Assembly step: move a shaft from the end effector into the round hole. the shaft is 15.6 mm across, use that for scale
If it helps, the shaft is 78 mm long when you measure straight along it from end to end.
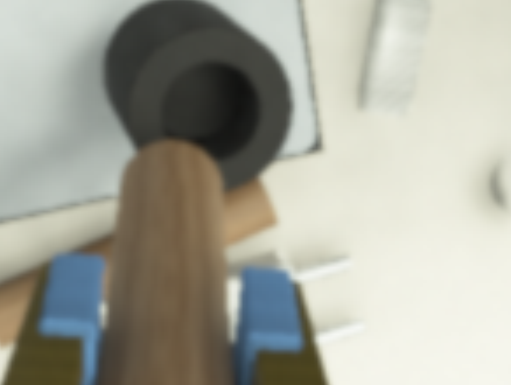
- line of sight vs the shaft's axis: 22°

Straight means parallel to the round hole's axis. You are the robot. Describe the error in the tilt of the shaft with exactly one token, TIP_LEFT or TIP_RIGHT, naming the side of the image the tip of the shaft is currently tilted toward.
TIP_RIGHT
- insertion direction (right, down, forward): [-0.20, -0.39, 0.90]
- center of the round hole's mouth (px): (211, 112)
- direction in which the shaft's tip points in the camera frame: [-0.03, -0.49, 0.87]

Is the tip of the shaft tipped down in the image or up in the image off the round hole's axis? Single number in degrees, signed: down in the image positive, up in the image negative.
-6
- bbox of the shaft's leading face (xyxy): [119, 140, 222, 236]

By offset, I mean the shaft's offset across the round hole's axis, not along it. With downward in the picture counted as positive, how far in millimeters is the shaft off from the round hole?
+9.3 mm

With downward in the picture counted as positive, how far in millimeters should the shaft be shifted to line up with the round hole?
-9.3 mm
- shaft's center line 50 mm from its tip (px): (166, 347)
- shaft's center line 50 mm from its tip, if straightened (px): (238, 306)
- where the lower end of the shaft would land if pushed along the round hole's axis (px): (161, 172)
